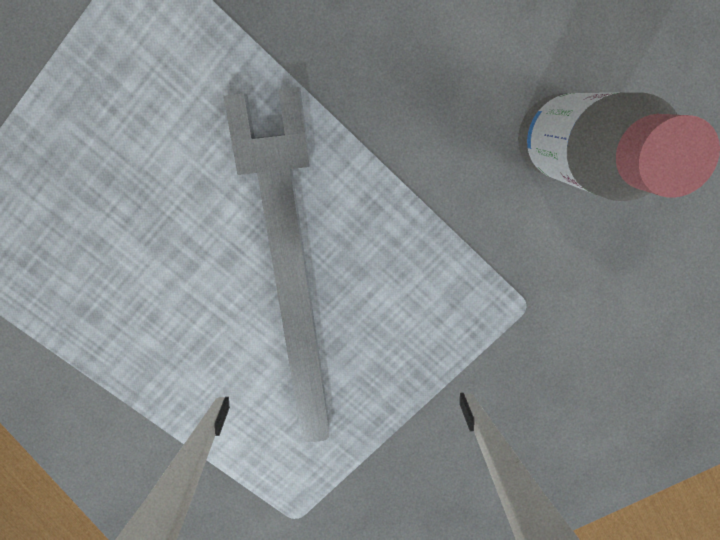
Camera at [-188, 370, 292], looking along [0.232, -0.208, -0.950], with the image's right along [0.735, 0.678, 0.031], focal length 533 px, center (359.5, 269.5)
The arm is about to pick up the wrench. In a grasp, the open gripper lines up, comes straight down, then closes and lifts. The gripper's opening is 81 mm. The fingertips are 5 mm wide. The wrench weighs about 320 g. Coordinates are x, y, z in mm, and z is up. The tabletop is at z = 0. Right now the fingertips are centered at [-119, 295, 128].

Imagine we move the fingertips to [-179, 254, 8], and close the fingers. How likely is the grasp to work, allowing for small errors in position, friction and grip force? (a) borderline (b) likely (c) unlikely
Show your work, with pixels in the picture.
Open fingertips: [141, 268] and [287, 267]
Their height above the table: 8 mm
Way in: a finger hits the wrench at [287, 265].
Answer: c

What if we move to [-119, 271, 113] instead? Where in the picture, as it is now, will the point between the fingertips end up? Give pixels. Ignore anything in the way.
[303, 418]

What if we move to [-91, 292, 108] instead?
[392, 419]
